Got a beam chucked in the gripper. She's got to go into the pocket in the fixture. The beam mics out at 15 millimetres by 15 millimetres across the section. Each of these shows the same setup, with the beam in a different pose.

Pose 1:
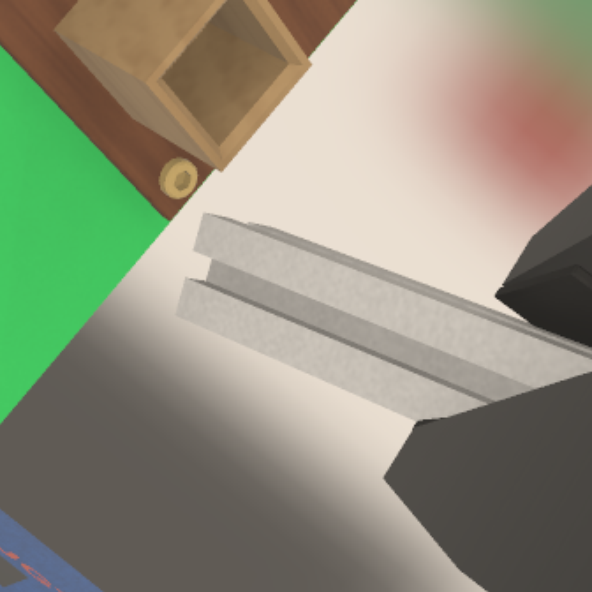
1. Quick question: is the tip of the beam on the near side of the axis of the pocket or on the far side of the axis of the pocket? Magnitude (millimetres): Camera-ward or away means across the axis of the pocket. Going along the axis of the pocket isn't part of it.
14.0 mm to the far side

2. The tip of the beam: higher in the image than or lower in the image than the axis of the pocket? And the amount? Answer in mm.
24.0 mm lower

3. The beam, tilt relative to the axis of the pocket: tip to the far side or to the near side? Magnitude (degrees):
3° to the near side
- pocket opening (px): (232, 73)
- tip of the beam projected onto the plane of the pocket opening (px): (209, 260)
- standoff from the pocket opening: 3.7 mm

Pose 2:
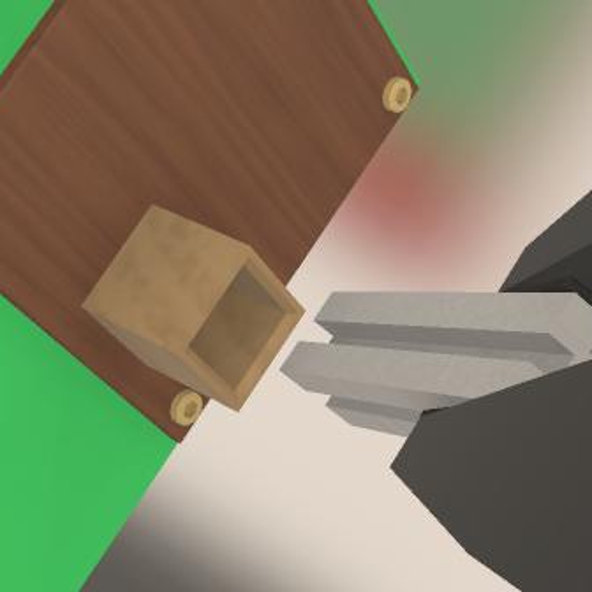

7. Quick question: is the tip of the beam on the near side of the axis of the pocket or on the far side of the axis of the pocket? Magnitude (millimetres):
6.9 mm to the far side

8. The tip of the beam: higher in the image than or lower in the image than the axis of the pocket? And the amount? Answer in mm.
2.6 mm higher

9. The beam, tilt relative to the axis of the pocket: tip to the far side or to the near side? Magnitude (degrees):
33° to the far side
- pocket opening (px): (243, 331)
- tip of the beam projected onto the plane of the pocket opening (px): (275, 328)
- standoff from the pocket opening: 14.5 mm

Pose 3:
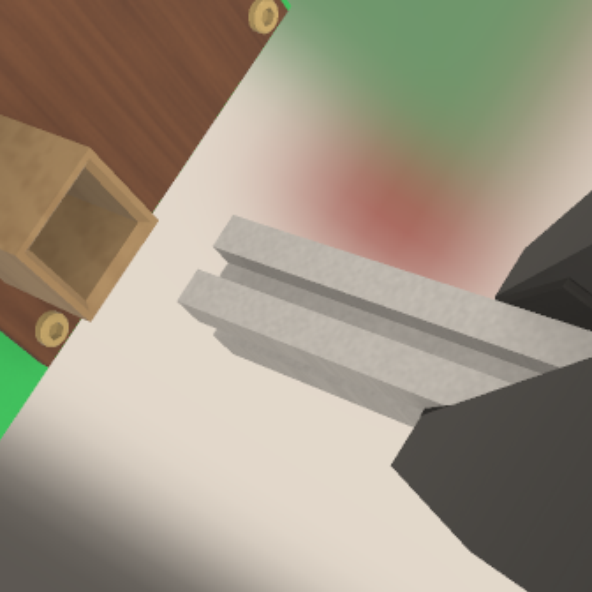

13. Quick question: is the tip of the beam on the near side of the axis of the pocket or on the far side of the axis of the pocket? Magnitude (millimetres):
0.9 mm to the far side

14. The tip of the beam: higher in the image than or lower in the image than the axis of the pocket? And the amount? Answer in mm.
1.5 mm higher

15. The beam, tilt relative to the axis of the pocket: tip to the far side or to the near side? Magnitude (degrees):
4° to the far side
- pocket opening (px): (90, 237)
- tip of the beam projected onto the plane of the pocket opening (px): (97, 230)
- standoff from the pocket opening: 30.3 mm

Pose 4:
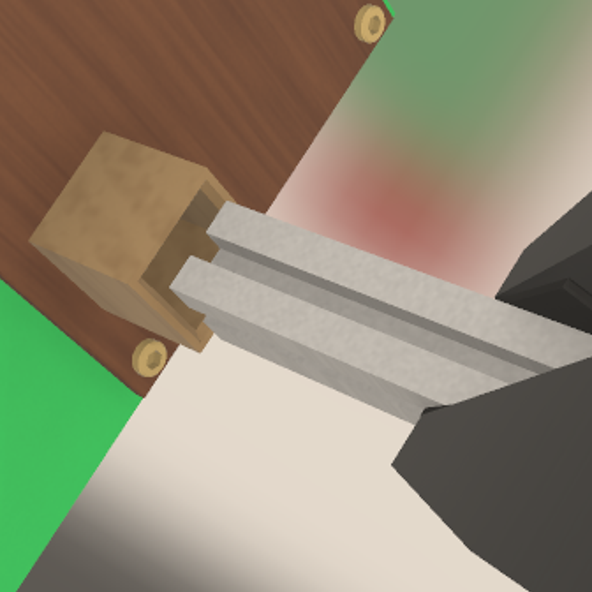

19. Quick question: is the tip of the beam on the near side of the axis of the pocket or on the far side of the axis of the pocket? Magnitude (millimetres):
0.0 mm

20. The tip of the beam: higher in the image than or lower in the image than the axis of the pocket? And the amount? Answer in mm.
0.0 mm

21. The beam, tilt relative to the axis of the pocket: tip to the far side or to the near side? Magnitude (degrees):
0°
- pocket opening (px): (203, 263)
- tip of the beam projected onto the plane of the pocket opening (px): (203, 263)
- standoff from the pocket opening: 4.3 mm

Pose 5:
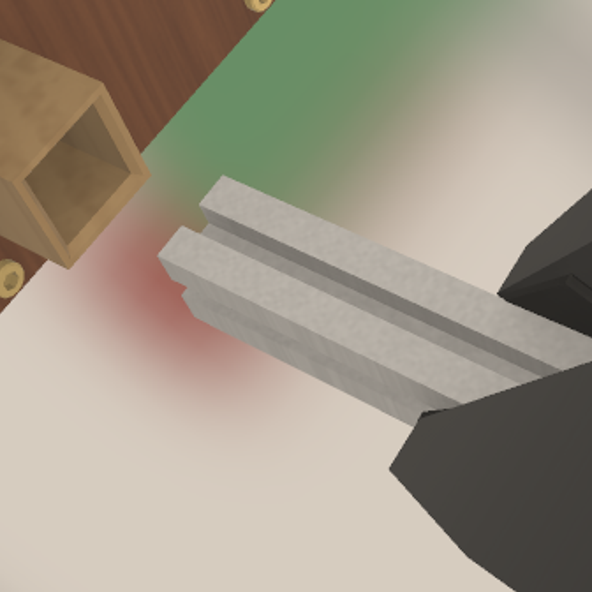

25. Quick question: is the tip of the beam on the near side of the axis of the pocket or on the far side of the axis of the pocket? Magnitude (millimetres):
1.2 mm to the far side

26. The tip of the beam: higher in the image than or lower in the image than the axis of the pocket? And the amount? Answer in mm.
1.4 mm lower

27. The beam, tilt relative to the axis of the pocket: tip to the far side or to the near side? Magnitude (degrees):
0°
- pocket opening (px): (85, 178)
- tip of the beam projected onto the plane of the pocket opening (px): (86, 189)
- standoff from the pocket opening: 24.3 mm

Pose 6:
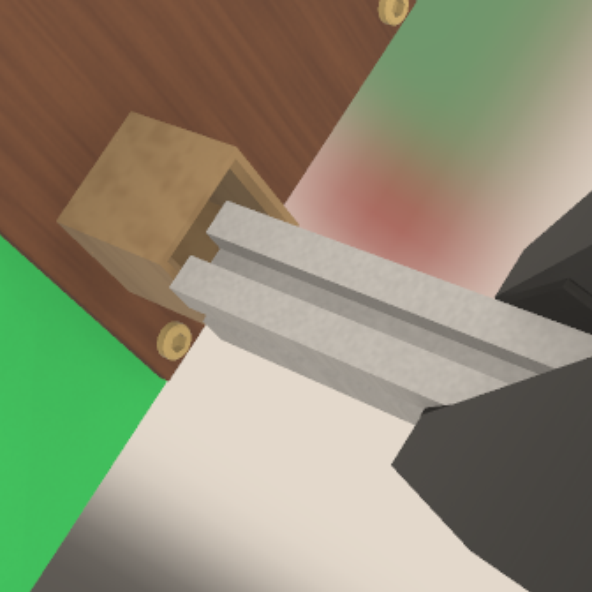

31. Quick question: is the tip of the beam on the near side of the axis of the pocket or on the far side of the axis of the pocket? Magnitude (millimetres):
1.3 mm to the near side

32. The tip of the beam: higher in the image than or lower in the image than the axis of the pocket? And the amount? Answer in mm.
4.2 mm lower

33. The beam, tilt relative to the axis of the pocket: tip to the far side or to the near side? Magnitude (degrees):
0°
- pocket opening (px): (232, 243)
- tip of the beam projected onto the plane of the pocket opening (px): (216, 268)
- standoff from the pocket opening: 1.6 mm

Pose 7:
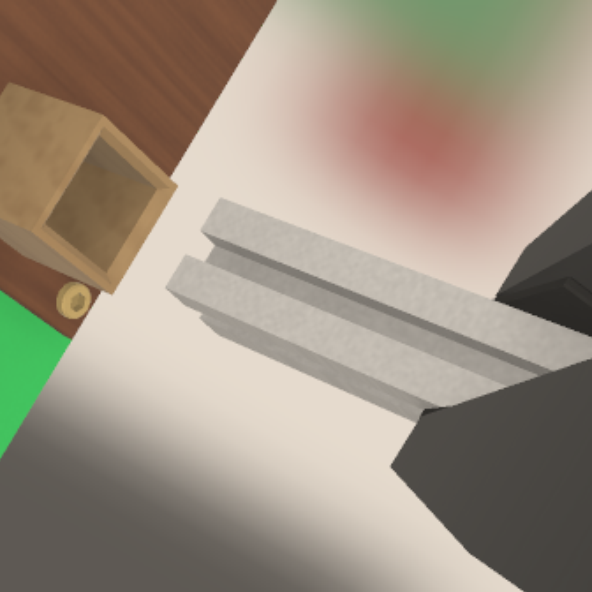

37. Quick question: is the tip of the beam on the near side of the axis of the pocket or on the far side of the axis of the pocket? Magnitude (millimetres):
1.7 mm to the far side

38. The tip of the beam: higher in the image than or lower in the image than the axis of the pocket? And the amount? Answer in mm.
2.1 mm lower

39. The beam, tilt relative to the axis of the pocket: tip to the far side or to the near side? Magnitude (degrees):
2° to the near side
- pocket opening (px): (107, 207)
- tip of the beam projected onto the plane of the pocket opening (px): (110, 224)
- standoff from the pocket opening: 23.7 mm

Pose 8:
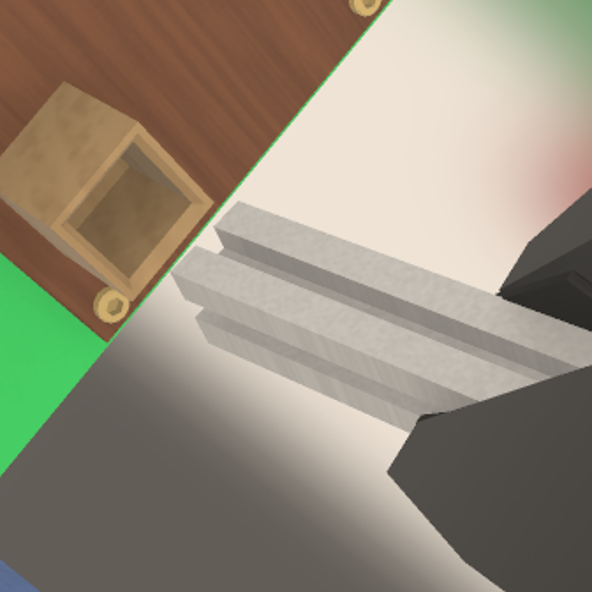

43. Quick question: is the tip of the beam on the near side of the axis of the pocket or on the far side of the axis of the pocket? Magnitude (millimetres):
3.2 mm to the far side

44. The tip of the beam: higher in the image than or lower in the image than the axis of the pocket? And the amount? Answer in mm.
0.4 mm lower

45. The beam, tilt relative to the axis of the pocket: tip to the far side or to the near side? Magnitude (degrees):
7° to the near side
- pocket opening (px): (135, 214)
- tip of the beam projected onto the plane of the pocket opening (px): (148, 226)
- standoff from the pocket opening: 20.5 mm
